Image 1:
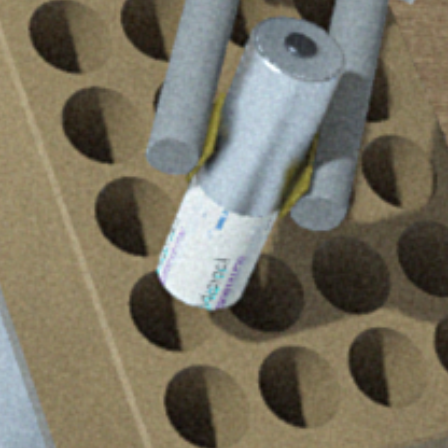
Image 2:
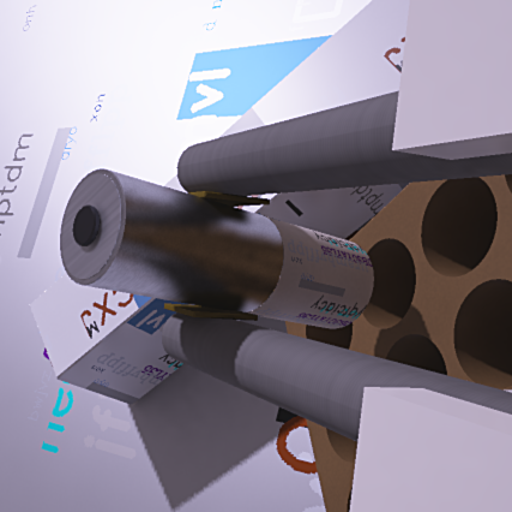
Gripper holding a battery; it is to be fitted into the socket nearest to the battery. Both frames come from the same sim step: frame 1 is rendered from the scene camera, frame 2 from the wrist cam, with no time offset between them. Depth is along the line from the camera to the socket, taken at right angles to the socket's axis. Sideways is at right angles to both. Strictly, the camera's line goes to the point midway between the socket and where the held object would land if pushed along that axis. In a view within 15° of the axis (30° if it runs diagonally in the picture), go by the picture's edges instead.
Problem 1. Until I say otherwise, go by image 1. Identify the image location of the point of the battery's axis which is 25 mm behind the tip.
(232, 201)
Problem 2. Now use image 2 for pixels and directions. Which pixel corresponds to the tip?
(337, 284)
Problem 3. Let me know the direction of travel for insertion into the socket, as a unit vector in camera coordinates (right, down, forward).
[0.93, 0.05, 0.36]
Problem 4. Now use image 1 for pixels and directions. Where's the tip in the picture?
(200, 277)
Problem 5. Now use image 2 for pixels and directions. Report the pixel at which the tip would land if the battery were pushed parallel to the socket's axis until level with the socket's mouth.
(389, 288)
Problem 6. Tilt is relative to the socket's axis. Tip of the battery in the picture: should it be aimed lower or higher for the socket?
higher
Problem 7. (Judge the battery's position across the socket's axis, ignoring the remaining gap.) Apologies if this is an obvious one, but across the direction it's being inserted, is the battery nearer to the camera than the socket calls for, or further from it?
nearer
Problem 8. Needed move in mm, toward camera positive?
-2 mm
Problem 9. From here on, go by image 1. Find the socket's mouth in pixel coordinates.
(171, 310)
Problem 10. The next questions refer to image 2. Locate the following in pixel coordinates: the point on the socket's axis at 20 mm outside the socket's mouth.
(315, 277)
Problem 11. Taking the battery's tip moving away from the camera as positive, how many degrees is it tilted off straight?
16°
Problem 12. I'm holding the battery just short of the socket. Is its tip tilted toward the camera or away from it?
Away from the camera.
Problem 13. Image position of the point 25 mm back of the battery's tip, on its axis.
(263, 267)
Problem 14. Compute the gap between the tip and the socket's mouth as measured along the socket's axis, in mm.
15
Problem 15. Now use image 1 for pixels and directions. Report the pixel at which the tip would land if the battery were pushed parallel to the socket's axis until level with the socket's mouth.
(177, 304)
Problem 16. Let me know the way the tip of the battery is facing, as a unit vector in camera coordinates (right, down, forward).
[-0.27, 0.62, 0.74]
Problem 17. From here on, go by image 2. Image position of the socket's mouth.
(384, 283)
